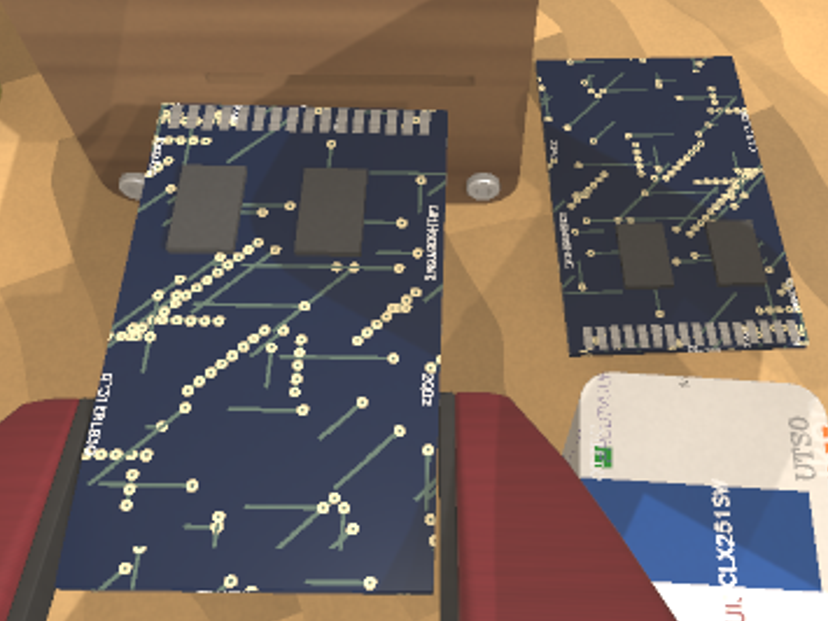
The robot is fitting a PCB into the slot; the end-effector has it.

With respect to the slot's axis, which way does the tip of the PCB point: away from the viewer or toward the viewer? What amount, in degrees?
Toward, 2°
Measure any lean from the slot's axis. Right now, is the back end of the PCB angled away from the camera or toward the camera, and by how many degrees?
Away from the camera, 2 degrees
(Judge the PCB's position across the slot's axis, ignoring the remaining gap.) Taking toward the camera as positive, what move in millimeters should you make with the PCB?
-3 mm
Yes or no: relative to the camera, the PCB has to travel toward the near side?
No
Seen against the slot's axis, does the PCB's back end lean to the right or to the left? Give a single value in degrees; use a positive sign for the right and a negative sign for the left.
-1
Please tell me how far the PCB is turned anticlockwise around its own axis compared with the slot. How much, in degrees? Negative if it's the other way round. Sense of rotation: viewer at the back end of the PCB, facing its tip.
0
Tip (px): (306, 109)
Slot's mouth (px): (341, 79)
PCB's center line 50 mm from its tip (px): (255, 516)
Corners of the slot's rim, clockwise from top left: (204, 73), (475, 75), (474, 86), (207, 84)
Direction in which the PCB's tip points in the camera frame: [0.01, -0.89, 0.46]
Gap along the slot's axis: 8 mm
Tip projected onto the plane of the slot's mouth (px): (311, 60)
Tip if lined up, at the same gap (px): (337, 128)
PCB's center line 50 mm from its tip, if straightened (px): (265, 510)
